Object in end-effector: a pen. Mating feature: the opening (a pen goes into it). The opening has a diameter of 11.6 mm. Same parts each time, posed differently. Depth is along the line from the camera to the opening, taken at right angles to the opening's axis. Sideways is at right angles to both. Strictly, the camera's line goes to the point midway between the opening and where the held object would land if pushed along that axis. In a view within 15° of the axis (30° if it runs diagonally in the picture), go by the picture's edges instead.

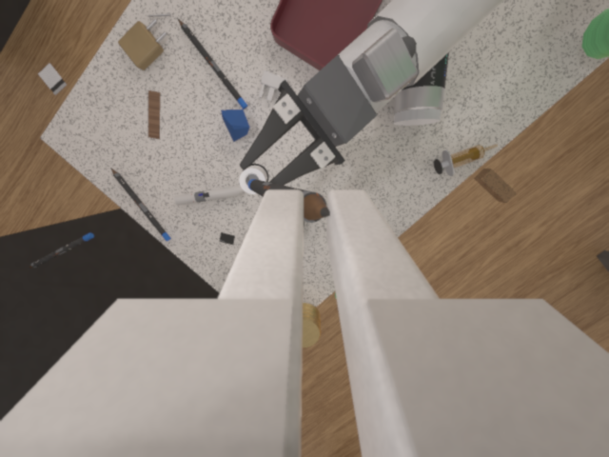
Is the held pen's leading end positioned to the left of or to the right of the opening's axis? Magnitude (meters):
0.0022 m right

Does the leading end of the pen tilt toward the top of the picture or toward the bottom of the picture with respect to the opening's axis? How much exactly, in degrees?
6° down

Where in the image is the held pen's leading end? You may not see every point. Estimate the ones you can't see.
(253, 184)

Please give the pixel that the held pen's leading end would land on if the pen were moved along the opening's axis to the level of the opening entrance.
(255, 182)

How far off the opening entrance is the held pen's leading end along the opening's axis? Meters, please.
Can't tell exactly from nearly end-on: probably 0.0030 to 0.0260 m. A side view would help.

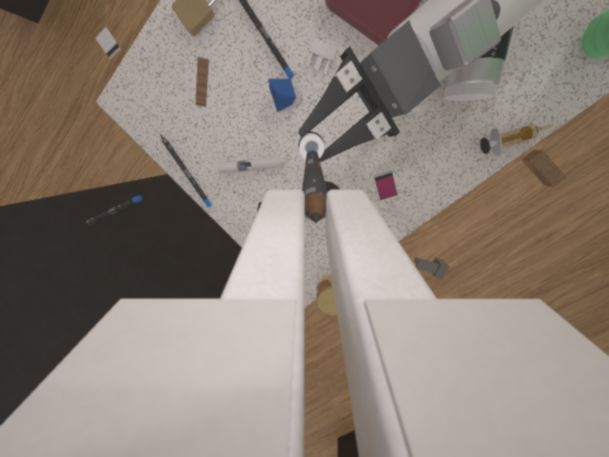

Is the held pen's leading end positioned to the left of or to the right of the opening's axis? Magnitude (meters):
0.0002 m left

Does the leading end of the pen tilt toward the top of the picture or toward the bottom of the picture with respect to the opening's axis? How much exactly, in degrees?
1° down

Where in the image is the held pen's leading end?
(312, 154)

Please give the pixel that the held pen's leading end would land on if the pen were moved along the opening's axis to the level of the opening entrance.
(311, 151)

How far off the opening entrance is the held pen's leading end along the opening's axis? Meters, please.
Can't tell exactly from nearly end-on: probably 0.0140 to 0.0380 m. A side view would help.

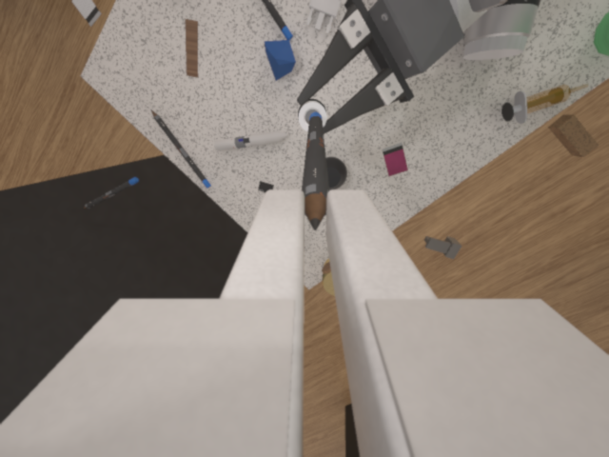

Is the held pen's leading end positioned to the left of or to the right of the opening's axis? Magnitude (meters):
0.0022 m right

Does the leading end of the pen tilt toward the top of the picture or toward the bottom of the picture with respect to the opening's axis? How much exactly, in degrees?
5° up

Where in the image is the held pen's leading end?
(315, 118)

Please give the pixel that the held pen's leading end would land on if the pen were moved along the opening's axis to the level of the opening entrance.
(315, 117)

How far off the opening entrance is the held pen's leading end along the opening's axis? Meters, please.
Can't tell exactly from nearly end-on: probably 0.0000 to 0.0200 m. A side view would help.

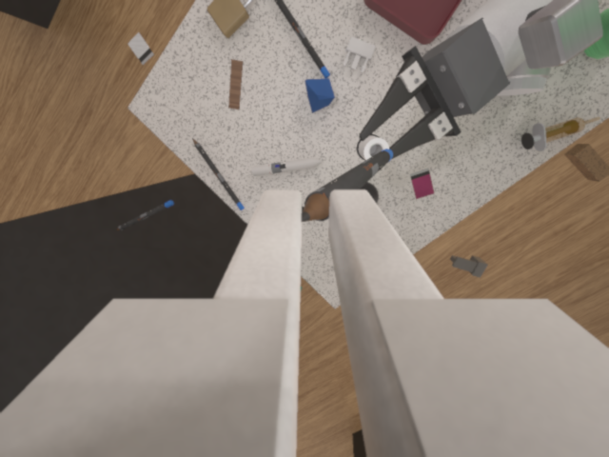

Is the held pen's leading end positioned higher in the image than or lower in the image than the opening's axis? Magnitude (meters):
0.0010 m higher

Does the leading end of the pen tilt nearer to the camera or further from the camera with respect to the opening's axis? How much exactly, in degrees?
23° further

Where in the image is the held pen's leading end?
(386, 155)

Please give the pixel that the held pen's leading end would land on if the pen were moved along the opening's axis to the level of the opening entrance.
(375, 149)

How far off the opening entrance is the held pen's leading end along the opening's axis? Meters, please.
Can't tell exactly at this size: probably 0.0220 to 0.0460 m. A closer look would help.

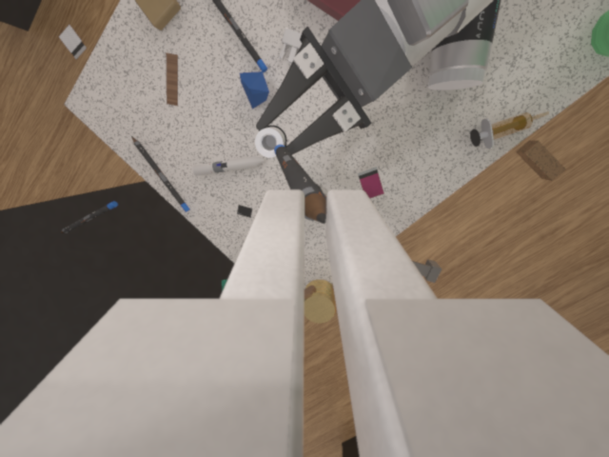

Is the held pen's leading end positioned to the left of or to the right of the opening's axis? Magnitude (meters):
0.0085 m right

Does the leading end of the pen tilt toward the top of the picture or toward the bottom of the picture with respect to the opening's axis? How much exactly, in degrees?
1° up

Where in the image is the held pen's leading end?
(280, 150)

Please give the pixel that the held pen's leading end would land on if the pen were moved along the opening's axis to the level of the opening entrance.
(280, 150)

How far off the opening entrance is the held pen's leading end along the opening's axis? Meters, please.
Can't tell exactly from nearly end-on: probably 0.0000 to 0.0140 m. A side view would help.

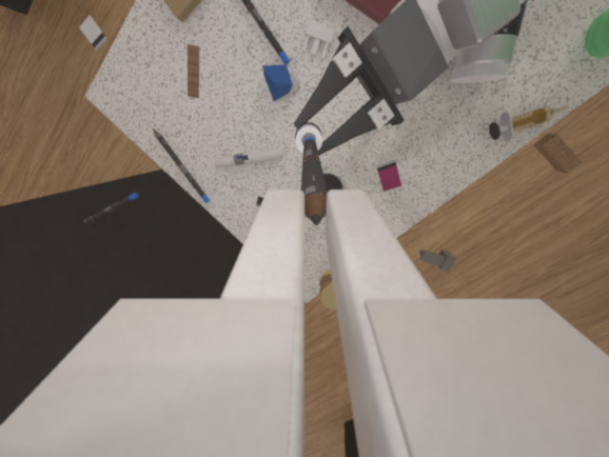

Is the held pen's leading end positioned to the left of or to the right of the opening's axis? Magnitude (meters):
0.0006 m right

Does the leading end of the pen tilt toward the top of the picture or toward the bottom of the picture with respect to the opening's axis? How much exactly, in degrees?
0°

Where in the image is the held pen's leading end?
(309, 142)

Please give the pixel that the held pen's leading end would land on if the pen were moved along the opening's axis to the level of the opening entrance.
(309, 141)

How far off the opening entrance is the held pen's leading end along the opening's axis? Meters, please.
Can't tell exactly from nearly end-on: probably 0.0010 to 0.0230 m. A side view would help.
